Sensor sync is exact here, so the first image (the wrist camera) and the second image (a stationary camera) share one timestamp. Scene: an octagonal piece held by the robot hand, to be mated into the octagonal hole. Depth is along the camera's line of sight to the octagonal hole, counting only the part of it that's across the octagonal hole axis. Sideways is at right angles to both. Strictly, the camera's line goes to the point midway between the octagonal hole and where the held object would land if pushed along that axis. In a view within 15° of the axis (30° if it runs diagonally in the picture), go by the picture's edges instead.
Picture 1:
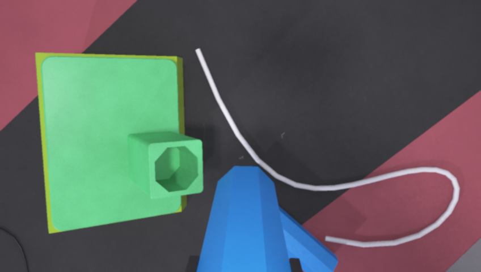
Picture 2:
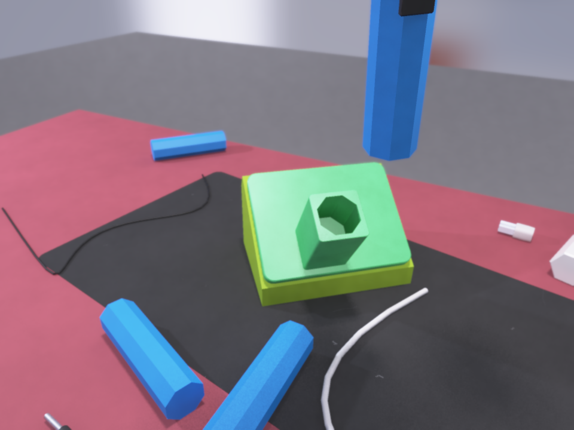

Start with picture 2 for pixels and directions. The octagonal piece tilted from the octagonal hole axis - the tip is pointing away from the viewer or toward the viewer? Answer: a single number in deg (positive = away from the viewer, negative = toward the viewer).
-20
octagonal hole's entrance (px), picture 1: (177, 169)
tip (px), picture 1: (245, 193)
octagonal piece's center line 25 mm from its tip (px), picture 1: (245, 213)
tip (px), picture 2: (389, 147)
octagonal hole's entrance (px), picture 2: (339, 214)
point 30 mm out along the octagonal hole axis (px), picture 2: (350, 195)
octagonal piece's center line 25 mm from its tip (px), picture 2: (393, 104)
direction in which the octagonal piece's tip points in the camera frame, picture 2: [0.05, 0.80, 0.60]
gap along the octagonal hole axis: 90.7 mm
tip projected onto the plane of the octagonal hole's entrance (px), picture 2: (345, 217)
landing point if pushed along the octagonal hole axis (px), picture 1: (180, 162)
